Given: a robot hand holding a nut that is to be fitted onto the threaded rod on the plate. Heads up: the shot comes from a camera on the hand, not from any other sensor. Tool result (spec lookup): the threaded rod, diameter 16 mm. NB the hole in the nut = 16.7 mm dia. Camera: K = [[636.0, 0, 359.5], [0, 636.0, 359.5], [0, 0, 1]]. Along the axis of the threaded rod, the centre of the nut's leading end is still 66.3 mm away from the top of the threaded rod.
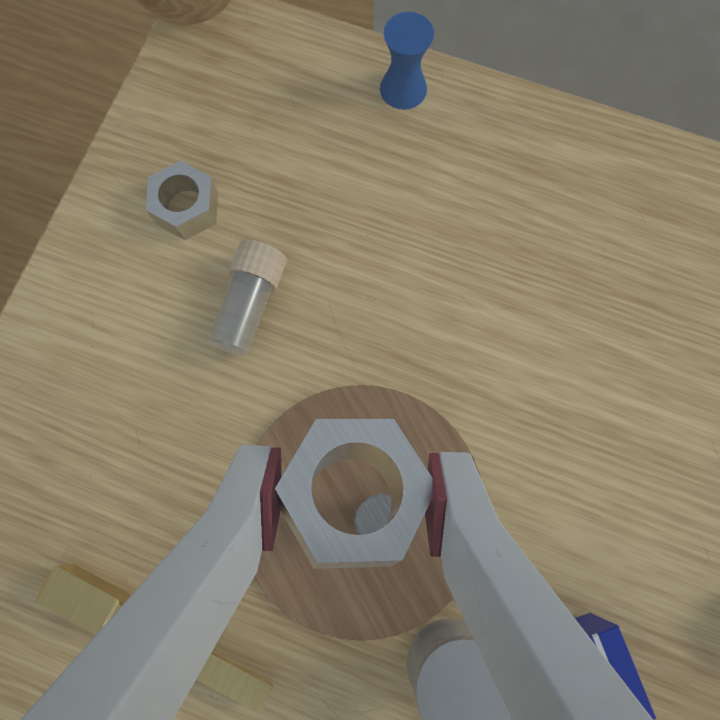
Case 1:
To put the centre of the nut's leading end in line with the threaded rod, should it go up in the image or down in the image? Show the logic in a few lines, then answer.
Leading end at [350, 500], threaded rod at [381, 520]
Gap along the axis ≈ 66.3 mm
Pushed straight on, it lands at [354, 503]
Its miss has a component of 16.9 px up in the image
Scale that way ≈ 3.42 px/mm
Offset = 16.9 / 3.42 = 4.9 mm
Answer: down
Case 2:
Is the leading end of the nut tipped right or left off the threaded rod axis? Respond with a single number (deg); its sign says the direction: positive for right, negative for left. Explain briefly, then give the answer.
Leading end at [350, 500]
10 mm back along its center line: [355, 491]
If it were straight, that would be at [349, 499]
The difference has a component of 6.5 px right
At about 5.4 px/mm, that's 6.5 / 5.4 = 1.2 mm
Its back end leans asin(1.2 / 10) = 7° that way, so its leading end points left
Answer: -7
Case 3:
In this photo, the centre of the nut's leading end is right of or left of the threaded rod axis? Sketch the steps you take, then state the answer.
Leading end at [350, 500], threaded rod at [381, 520]
Gap along the axis ≈ 66.3 mm
Pushed straight on, it lands at [354, 503]
Its miss has a component of 26.8 px left
Scale that way ≈ 3.33 px/mm
Offset = 26.8 / 3.33 = 8.0 mm
Answer: left
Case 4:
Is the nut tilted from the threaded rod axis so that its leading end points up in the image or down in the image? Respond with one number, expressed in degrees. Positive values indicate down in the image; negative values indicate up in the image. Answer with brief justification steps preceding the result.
Leading end at [350, 500]
10 mm back along its center line: [355, 491]
If it were straight, that would be at [349, 499]
The difference has a component of 8.7 px up in the image
At about 5.52 px/mm, that's 8.7 / 5.52 = 1.6 mm
Its back end leans asin(1.6 / 10) = 9° that way, so its leading end points down in the image
Answer: 9
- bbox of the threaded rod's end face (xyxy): [357, 496, 405, 545]
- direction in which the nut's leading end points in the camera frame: [-0.12, 0.38, 0.92]
